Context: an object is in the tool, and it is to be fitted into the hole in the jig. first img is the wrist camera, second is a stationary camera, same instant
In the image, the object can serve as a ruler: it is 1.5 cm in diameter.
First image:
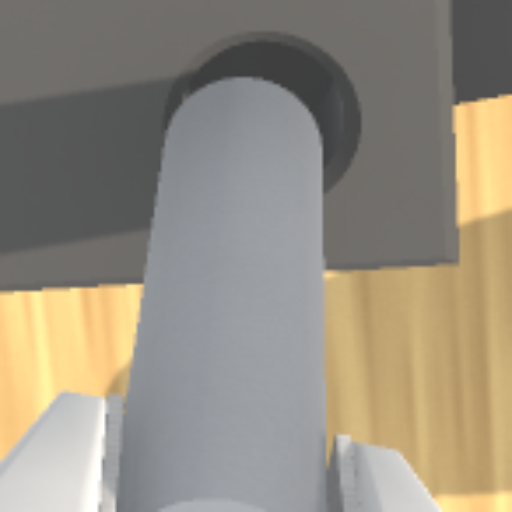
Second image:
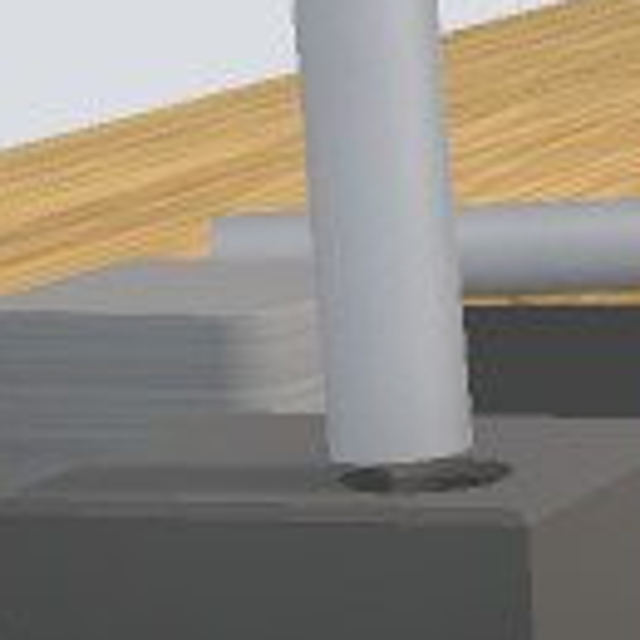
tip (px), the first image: [243, 151]
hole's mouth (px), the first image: [262, 124]

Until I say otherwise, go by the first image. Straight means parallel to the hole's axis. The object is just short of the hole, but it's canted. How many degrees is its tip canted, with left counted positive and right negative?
-2°

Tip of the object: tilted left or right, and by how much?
Right by 2°
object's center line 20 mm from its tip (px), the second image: [386, 264]
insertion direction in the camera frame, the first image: [-0.04, -0.31, 0.95]
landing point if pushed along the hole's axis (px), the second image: [402, 478]
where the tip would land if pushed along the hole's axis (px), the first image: [243, 139]

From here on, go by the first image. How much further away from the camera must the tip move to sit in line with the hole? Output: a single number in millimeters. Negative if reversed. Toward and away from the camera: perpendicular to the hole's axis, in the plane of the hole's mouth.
-1.5
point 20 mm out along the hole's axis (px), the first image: [265, 207]
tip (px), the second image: [401, 451]
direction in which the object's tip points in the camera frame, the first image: [-0.01, -0.30, 0.95]

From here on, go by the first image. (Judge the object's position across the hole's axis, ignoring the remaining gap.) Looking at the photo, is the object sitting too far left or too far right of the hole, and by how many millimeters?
Too far left, 1.9 mm

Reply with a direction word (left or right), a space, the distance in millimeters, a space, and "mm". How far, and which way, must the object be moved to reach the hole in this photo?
right 1.9 mm
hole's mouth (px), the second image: [425, 475]
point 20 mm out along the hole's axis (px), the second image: [415, 290]
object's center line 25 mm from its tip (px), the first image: [235, 260]
